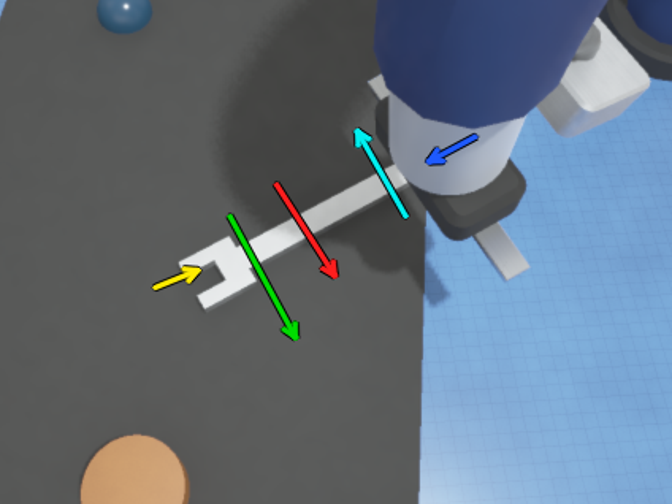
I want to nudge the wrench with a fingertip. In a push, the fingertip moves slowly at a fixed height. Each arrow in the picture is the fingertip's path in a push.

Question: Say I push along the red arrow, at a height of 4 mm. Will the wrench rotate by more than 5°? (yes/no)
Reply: yes
